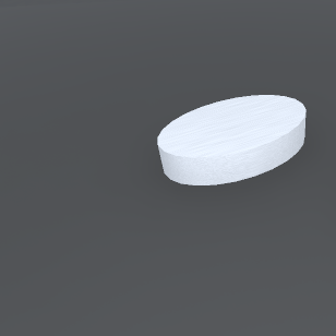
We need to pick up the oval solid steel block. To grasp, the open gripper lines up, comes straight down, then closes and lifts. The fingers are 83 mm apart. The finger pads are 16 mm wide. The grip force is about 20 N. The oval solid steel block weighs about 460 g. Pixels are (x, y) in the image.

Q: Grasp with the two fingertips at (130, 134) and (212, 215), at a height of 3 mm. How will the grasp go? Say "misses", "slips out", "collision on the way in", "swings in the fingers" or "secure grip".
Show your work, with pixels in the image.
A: Way in: clear.
The fingers overlap it by 16 mm from their tips.
They meet a corner or a slope.
That's too steep for friction to hold.
Answer: slips out
